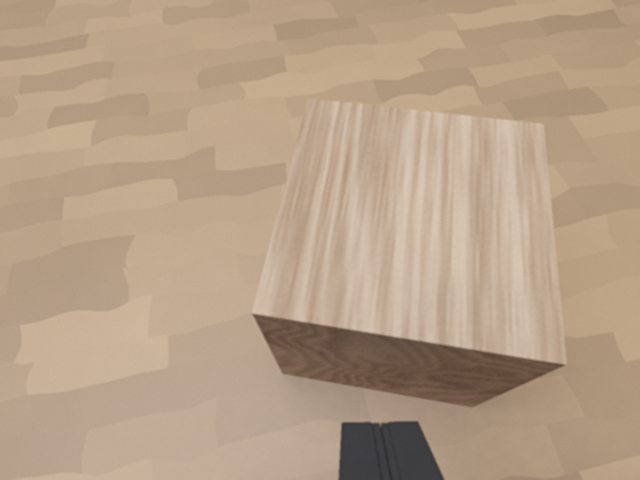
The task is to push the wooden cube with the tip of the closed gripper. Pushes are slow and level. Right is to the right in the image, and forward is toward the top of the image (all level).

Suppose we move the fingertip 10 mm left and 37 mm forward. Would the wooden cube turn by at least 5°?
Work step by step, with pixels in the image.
The push goes from (379, 457) to (331, 292).
In the image, it goes mostly up.
The center of mass is at (396, 264). Projected to the push's height, it's at (405, 235).
The push's line passes left of the center of mass.
Pushing up, left of the center of mass, turns it clockwise.
Answer: Yes

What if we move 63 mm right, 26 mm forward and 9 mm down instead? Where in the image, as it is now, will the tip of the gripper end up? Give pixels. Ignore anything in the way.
(621, 342)

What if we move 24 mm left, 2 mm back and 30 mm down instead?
(279, 467)
